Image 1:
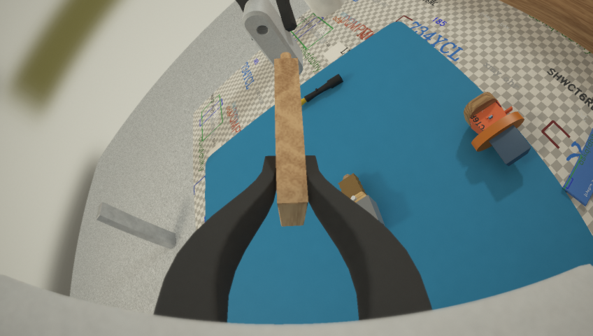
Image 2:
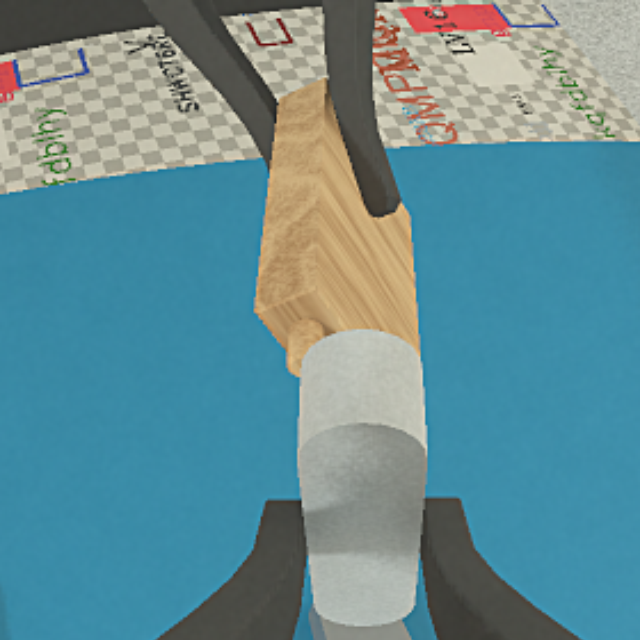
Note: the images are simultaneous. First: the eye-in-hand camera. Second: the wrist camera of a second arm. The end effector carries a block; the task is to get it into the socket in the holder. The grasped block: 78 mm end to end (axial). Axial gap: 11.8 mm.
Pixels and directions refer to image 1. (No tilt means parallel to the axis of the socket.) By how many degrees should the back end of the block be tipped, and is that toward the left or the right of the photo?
2°, toward the left.

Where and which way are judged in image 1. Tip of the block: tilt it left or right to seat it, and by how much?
Right by 2°

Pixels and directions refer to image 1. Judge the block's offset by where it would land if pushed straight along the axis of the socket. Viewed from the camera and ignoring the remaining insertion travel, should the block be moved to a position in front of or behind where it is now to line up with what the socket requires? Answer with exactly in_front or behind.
in_front

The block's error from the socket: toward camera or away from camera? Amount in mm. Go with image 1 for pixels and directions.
Away from camera, 8.0 mm.

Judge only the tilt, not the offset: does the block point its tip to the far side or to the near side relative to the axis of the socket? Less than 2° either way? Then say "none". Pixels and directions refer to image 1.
Near side

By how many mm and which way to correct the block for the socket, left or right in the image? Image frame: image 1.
6.2 mm left

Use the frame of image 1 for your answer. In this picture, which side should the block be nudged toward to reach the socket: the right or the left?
It should be nudged toward the left.

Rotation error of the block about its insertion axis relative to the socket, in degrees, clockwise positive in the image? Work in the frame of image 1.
+26

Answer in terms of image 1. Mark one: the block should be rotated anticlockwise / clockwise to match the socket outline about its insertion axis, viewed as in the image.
anticlockwise

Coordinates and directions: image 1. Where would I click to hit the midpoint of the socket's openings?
(275, 47)

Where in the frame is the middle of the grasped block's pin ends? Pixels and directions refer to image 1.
(286, 72)

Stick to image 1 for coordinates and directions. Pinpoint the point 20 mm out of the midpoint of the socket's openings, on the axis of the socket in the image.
(274, 72)

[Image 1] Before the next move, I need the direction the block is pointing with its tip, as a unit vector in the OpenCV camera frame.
[-0.05, -0.92, 0.38]

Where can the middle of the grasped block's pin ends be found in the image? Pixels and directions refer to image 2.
(346, 421)

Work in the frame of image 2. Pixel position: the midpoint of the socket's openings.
(356, 444)

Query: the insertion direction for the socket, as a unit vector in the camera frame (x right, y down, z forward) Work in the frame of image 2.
[0.02, 0.87, -0.49]

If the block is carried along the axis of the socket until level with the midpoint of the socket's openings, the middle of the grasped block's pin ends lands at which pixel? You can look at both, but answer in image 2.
(346, 482)

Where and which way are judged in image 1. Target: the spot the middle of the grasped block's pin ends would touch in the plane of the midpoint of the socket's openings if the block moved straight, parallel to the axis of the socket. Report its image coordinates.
(286, 58)
